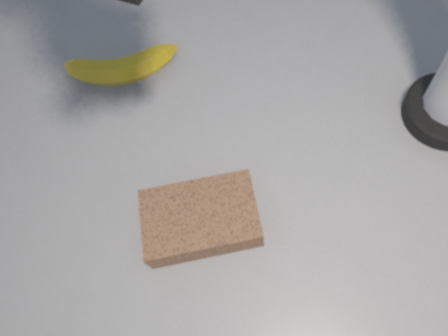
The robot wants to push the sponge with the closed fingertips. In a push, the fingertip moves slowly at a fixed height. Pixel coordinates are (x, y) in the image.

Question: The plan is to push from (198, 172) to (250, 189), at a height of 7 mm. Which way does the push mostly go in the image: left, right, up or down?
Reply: right

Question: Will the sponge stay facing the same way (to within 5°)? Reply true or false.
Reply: false
